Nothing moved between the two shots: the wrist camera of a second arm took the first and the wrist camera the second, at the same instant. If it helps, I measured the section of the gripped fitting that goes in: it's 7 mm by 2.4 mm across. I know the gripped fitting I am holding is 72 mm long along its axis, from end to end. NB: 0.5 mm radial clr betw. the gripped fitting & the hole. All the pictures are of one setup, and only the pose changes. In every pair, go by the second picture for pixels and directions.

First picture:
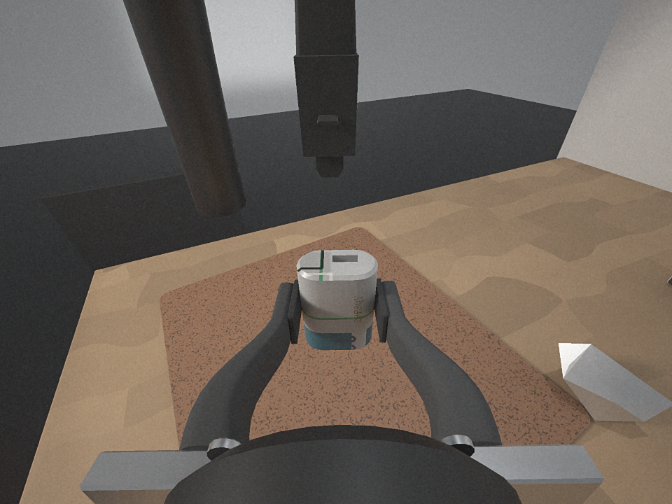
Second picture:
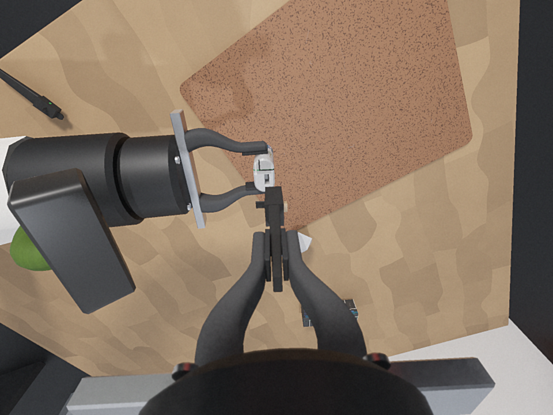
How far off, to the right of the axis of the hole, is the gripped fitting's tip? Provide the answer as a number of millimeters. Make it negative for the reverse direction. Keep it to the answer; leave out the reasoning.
4.1
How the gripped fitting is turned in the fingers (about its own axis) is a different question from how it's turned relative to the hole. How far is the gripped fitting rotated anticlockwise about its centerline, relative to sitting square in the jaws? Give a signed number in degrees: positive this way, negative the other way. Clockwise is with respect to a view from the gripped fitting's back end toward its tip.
0
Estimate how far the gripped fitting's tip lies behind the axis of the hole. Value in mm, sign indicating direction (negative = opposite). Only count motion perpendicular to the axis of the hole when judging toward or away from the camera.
-4.2
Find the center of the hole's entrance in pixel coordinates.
(266, 179)
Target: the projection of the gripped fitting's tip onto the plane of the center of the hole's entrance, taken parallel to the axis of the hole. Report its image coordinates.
(272, 173)
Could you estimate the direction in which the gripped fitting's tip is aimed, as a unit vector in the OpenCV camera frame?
[-0.03, -0.52, 0.86]
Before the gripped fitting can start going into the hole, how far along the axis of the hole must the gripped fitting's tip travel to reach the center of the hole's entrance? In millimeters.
25.0 mm

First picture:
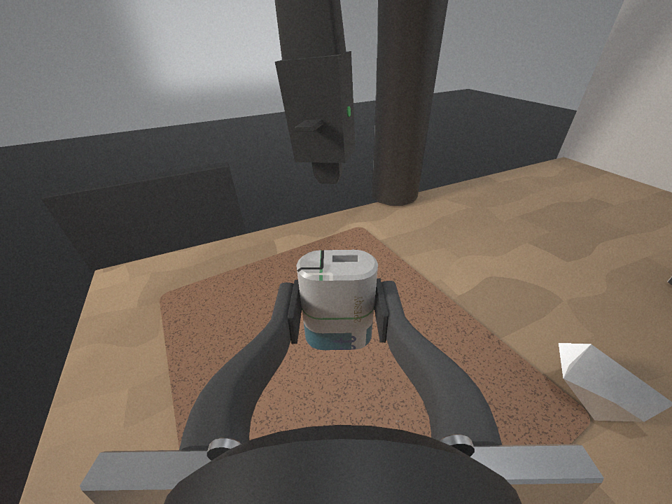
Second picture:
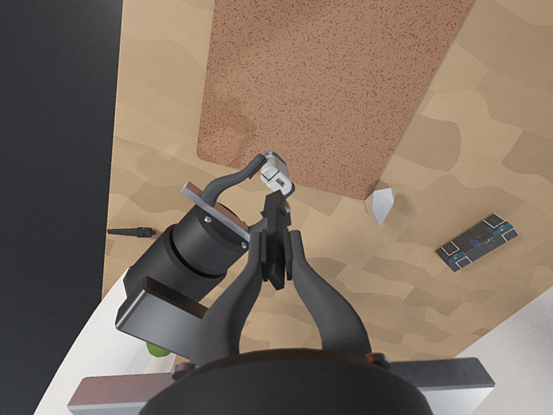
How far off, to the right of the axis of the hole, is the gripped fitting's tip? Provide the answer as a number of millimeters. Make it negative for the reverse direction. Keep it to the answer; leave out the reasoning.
-2.7
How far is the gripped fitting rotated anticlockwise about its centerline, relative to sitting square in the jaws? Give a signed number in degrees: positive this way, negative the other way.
25
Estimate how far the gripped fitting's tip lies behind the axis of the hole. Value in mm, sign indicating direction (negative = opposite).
-3.3
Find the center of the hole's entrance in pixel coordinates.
(280, 182)
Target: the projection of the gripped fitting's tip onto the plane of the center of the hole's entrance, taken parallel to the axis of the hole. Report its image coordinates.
(276, 178)
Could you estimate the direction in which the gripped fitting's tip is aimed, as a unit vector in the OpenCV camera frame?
[0.02, -0.46, 0.89]
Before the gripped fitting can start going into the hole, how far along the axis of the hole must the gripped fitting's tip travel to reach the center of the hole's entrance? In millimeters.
25.1 mm

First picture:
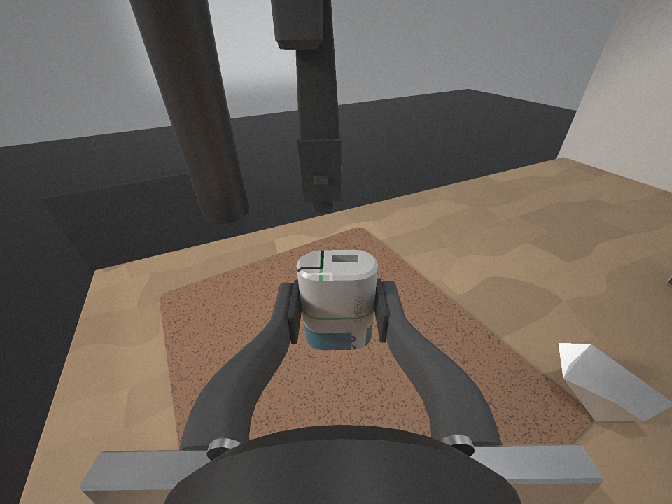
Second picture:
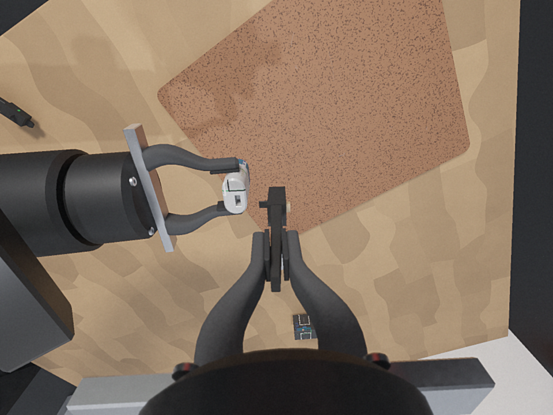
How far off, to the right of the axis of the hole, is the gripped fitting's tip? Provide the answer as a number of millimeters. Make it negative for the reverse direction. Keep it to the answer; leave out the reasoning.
23.6
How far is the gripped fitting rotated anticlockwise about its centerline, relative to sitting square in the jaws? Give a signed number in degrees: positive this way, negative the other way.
0
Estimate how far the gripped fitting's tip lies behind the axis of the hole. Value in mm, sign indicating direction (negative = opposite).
-10.6
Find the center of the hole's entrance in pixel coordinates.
(237, 200)
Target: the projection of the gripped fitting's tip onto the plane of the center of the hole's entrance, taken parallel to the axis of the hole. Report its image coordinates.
(277, 188)
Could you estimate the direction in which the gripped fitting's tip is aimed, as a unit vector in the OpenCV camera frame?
[0.01, -0.51, 0.86]
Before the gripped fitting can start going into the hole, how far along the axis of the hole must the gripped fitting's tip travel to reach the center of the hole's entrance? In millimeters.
2.5 mm

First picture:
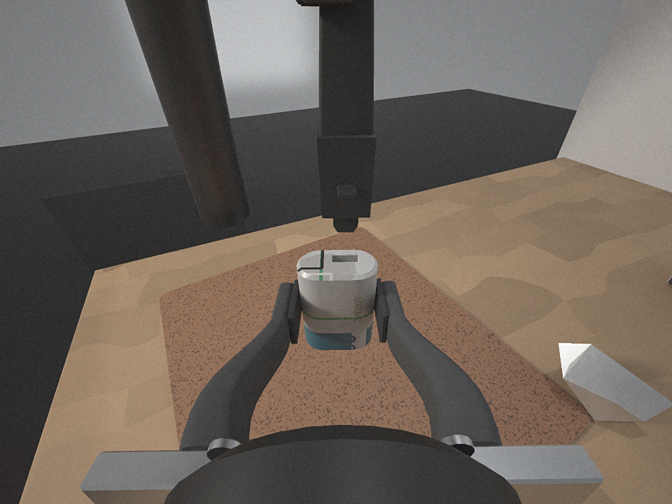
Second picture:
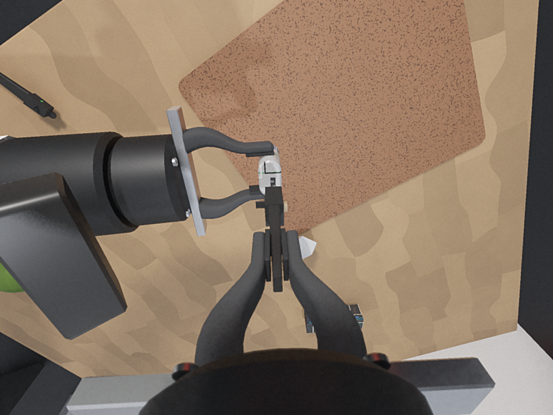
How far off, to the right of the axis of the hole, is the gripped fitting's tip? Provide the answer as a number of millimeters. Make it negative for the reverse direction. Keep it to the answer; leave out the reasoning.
0.0
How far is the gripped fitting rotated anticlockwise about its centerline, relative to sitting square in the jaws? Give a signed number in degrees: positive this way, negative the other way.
0
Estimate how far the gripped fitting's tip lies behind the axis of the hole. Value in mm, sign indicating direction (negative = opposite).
0.0
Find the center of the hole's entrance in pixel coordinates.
(273, 183)
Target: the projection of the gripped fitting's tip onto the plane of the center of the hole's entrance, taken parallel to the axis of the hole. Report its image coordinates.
(273, 183)
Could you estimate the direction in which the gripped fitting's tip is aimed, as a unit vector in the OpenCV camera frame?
[-0.03, -0.52, 0.86]
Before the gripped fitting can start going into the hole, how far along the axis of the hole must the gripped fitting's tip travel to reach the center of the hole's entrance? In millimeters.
10.1 mm

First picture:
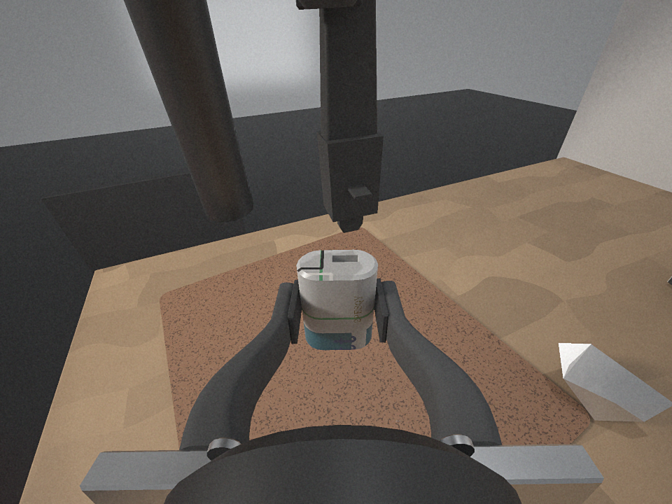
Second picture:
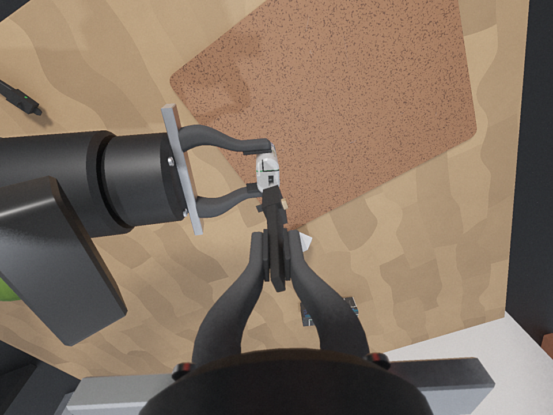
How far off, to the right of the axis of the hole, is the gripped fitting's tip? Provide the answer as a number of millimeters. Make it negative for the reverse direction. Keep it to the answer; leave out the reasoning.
0.9
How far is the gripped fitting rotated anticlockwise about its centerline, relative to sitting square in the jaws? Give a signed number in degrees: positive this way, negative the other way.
17
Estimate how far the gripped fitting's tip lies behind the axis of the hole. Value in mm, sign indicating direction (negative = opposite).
1.5
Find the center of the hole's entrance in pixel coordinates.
(271, 181)
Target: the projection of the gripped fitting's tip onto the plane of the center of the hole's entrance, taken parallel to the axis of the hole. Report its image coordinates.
(272, 183)
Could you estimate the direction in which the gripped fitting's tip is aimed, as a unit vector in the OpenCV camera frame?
[-0.03, -0.52, 0.86]
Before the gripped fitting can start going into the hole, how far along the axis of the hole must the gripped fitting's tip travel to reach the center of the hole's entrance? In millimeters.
9.7 mm
